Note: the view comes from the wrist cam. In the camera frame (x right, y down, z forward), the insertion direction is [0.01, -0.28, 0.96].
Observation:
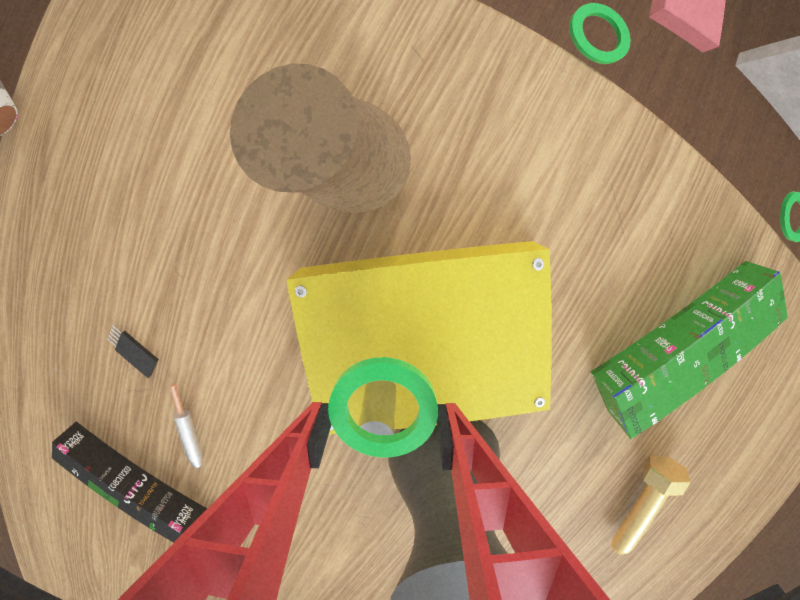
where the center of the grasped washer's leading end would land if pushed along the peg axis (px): [386, 378]
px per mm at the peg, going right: 2.8
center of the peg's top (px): [375, 437]
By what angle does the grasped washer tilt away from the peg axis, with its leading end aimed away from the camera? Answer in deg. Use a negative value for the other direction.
1.1
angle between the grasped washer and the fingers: 0.2°
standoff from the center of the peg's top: 18.1 mm
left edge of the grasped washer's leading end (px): [330, 399]
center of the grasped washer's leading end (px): [383, 405]
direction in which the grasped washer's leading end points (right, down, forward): [0.00, -0.26, 0.97]
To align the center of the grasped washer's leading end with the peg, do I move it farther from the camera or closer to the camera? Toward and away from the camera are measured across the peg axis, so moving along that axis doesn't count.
farther
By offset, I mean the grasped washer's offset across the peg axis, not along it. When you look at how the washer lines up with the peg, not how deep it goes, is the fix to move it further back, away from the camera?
Yes
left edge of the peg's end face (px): [356, 434]
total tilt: 1.2°
